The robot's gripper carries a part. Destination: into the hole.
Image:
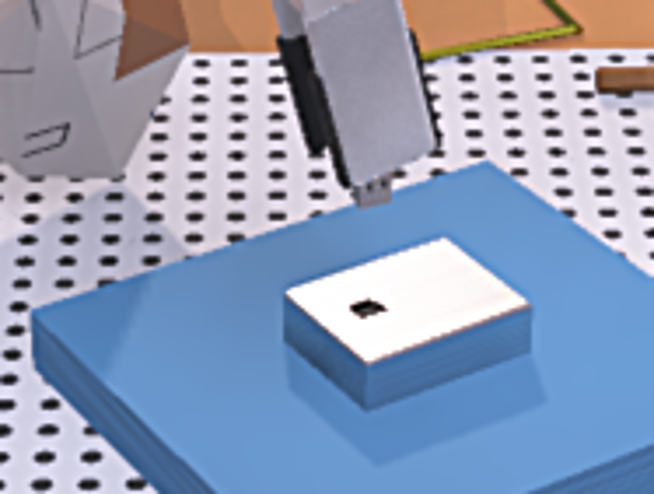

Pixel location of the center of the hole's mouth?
[366, 308]
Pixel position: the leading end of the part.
[369, 199]
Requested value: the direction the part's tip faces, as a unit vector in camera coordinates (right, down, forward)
[0.03, 0.84, 0.54]
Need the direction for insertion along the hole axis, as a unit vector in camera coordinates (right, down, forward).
[0.03, 0.84, 0.54]
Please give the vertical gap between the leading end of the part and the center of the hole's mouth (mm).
30.1 mm
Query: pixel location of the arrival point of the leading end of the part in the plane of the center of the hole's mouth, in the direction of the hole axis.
[369, 309]
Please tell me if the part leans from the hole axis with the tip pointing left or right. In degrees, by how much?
Unclear from this view: probably between 21 degrees left and 8 degrees right. I'd look again from closer, or from another side.
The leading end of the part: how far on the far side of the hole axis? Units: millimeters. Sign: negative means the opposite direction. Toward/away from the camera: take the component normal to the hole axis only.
-0.4
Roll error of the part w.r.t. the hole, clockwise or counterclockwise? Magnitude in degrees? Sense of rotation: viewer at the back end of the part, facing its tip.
Can't tell exactly from this view: probably between 43 degrees clockwise and 3 degrees counterclockwise. I'd look again from closer, or from another side.
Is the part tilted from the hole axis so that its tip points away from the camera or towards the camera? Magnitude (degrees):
Hard to tell from this view: somewhere between 12 degrees towards and 18 degrees away. I'd look again from closer, or from another side.
